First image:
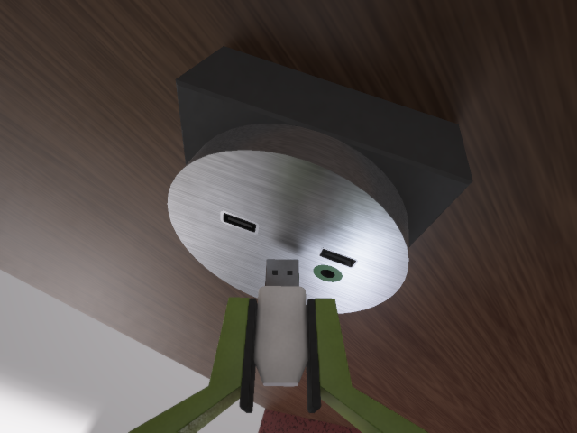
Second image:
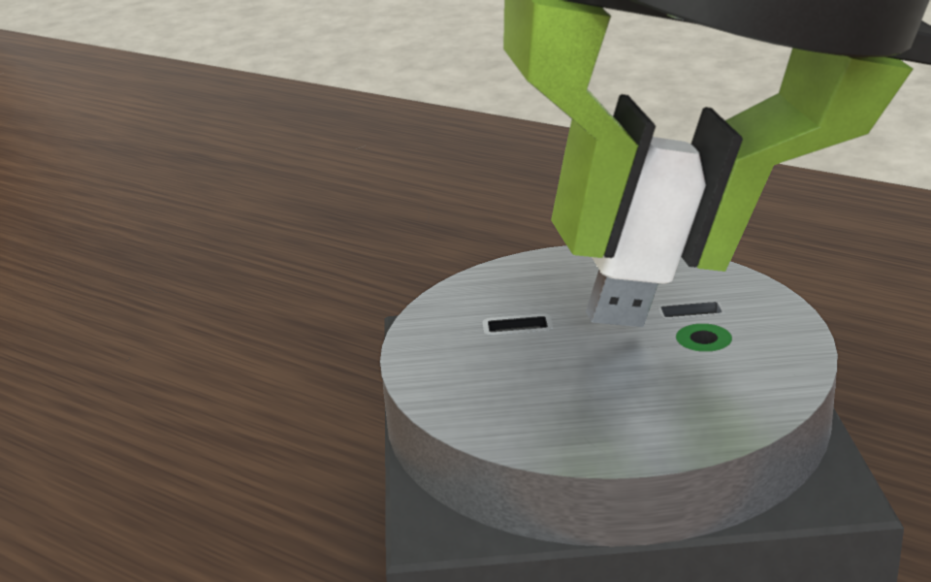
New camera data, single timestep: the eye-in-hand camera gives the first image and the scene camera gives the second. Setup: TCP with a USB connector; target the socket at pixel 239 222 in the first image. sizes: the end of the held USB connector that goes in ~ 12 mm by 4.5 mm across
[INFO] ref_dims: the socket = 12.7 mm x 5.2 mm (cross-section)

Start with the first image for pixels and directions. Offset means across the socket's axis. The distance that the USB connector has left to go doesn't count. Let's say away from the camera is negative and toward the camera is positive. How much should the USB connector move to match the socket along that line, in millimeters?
+6 mm

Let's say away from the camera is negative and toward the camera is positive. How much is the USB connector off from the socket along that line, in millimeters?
-6 mm

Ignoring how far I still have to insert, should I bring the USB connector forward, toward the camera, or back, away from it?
I should bring it forward.

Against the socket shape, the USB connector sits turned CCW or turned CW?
CCW

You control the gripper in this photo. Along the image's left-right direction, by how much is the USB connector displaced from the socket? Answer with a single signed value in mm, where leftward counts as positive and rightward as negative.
-21 mm

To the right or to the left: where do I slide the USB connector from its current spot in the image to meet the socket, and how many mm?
To the left, 21 mm

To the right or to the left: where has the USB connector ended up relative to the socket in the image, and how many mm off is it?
To the right, 21 mm

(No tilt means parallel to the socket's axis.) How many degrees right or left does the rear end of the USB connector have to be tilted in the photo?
16.6° left.

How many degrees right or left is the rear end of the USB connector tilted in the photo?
16.6° right.

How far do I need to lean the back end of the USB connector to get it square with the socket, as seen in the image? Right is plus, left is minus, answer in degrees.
-16.6°
